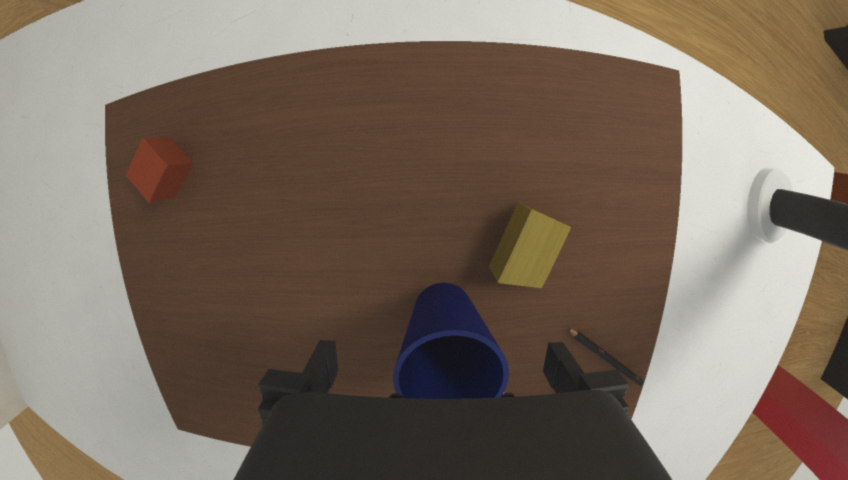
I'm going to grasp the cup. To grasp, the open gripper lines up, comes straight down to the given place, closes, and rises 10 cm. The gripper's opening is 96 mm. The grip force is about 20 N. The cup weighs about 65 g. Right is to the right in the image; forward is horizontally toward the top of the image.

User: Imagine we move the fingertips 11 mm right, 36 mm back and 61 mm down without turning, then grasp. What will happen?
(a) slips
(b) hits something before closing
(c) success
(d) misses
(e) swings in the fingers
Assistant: c

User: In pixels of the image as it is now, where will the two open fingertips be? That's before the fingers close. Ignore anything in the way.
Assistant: [380, 352] and [525, 352]

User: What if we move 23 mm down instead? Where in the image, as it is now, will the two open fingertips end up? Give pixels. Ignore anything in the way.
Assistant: [346, 332] and [532, 334]

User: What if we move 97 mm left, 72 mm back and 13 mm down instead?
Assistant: [216, 421] and [356, 444]

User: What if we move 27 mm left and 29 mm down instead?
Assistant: [301, 324] and [480, 330]

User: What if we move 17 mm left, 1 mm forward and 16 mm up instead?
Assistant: [291, 370] and [519, 377]
